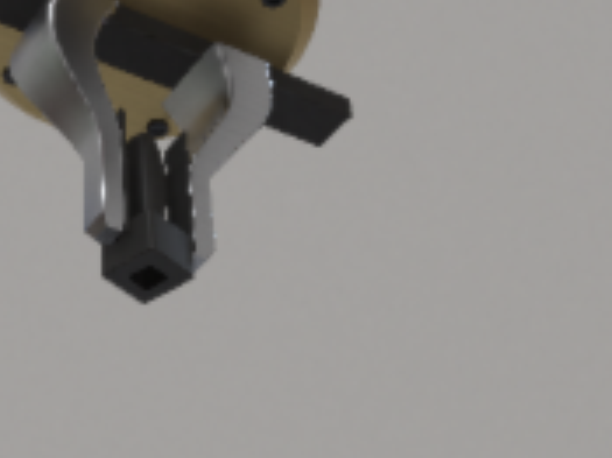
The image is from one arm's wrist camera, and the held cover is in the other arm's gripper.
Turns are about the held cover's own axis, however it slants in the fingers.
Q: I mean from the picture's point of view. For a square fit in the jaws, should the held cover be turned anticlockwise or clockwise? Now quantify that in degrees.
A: anticlockwise, 19°
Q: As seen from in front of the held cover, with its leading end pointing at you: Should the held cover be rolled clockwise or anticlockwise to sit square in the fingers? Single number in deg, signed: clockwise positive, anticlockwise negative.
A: -19
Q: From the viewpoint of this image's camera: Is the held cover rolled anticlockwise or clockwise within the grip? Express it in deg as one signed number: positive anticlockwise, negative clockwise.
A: -19
